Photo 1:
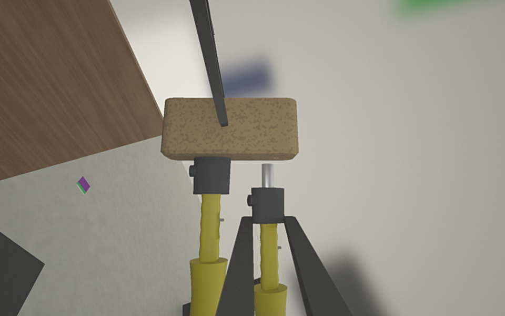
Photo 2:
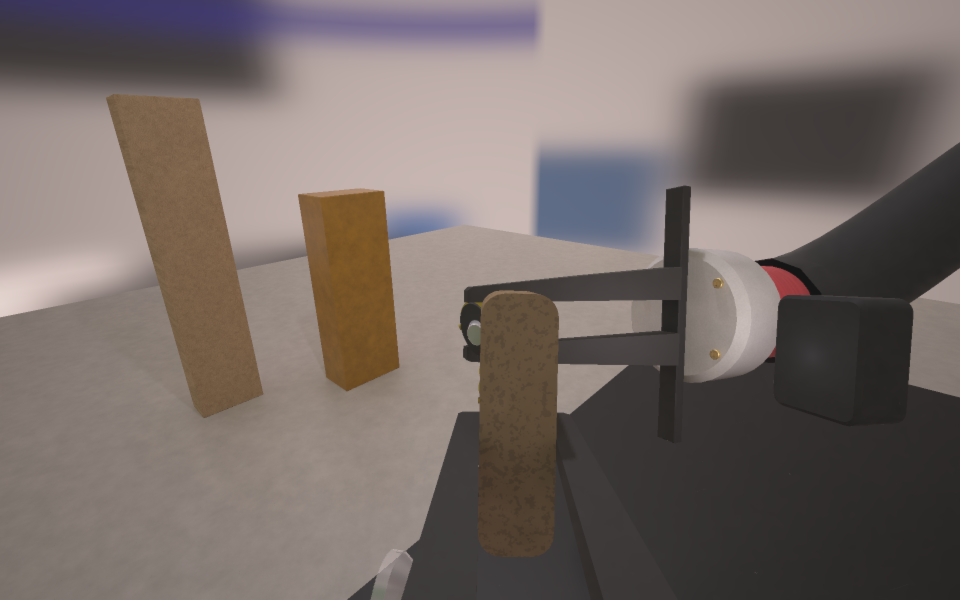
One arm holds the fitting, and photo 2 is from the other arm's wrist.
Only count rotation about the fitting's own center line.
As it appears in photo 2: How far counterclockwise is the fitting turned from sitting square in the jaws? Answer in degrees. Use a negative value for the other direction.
19
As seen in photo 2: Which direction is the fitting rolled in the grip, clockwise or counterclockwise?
counterclockwise
